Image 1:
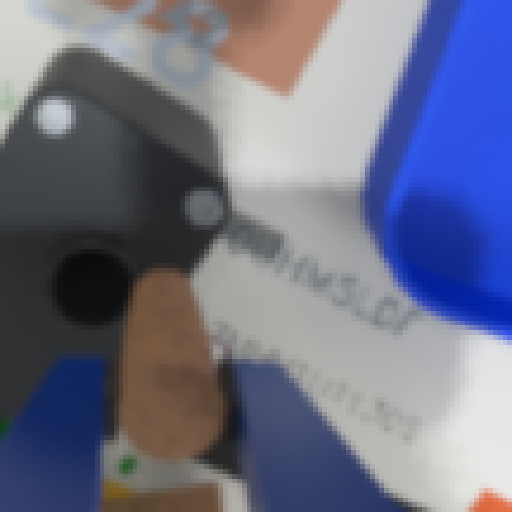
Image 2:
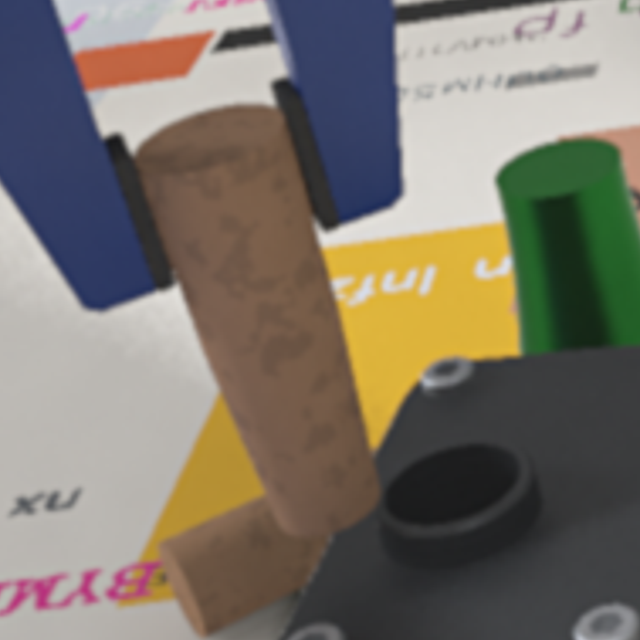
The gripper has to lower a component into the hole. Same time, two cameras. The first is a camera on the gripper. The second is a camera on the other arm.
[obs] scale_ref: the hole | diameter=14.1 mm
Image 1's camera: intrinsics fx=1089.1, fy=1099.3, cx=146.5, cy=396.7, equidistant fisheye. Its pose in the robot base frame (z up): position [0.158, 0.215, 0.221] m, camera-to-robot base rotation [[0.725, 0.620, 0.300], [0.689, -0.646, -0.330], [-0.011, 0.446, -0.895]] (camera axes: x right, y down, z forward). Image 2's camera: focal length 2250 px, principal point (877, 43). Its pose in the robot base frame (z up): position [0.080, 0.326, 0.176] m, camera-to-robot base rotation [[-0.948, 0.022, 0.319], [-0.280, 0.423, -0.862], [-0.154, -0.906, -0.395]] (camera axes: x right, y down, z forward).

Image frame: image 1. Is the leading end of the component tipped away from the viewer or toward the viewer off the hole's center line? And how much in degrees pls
0 deg

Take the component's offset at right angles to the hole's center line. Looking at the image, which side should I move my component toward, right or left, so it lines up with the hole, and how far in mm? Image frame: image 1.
Left, 12 mm

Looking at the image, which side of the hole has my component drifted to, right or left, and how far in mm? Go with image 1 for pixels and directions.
Right, 12 mm
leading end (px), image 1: (163, 298)
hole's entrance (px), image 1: (91, 288)
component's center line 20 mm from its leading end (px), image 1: (167, 347)
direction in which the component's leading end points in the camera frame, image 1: [-0.01, -0.44, 0.90]
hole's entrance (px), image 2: (452, 483)
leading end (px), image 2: (329, 504)
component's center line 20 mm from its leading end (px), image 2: (273, 334)
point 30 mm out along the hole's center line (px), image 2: (381, 225)
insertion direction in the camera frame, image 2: [0.15, 0.91, 0.40]
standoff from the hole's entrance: 3 mm
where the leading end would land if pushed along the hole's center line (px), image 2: (335, 526)
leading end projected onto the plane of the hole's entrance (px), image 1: (163, 292)
